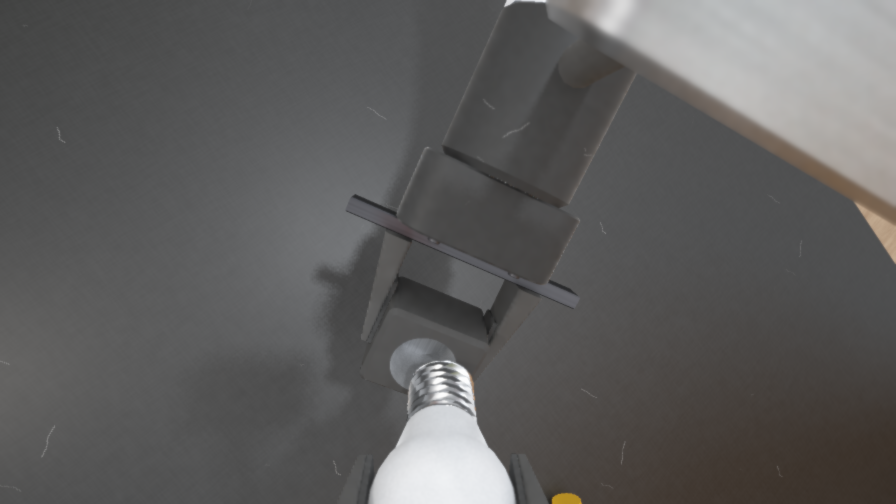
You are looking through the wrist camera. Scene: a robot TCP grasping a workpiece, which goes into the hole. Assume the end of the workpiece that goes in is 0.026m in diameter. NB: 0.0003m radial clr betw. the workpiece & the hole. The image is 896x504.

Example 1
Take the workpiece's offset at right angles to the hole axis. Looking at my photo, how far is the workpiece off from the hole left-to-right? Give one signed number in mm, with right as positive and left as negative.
+7.5 mm

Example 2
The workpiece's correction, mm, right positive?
-7.5 mm

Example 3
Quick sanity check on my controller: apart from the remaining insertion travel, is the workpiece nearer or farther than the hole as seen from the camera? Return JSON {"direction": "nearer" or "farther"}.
{"direction": "farther"}

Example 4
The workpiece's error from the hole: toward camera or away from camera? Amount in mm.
Away from camera, 8.2 mm.
